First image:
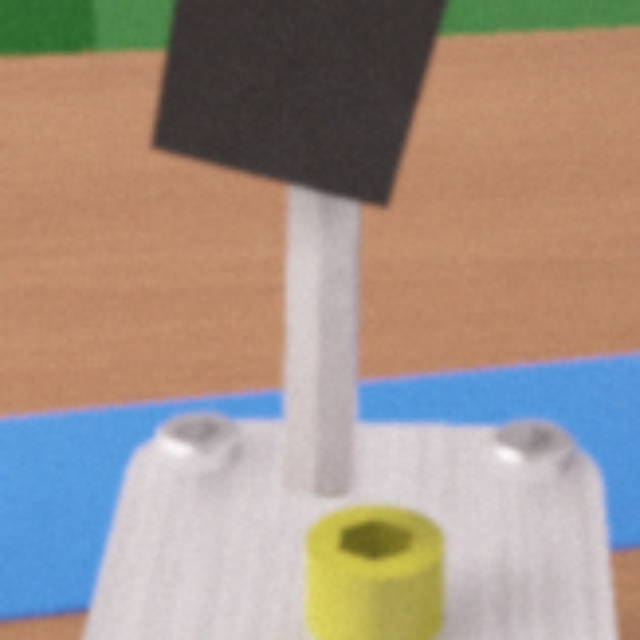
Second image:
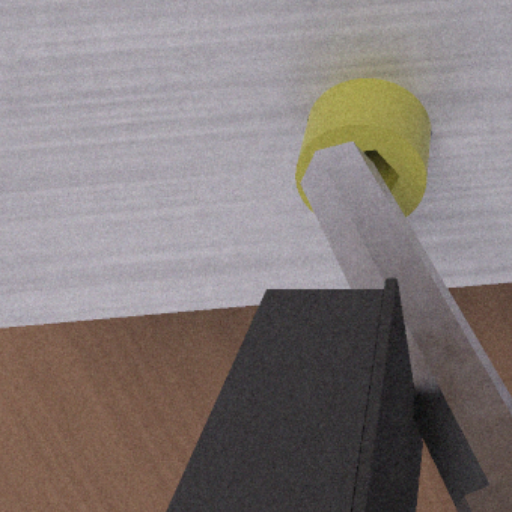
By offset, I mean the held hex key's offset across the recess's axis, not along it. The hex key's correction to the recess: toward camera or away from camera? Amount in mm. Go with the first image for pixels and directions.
Away from camera, 1 mm.

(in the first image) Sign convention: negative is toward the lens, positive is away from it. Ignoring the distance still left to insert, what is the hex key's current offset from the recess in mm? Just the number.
-1

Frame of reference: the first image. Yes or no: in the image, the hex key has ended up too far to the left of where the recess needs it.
Yes

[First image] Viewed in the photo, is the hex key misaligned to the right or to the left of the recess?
Left

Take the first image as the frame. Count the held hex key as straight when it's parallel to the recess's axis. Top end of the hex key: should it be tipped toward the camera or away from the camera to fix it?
toward

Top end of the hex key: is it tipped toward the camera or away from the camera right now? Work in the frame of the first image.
away
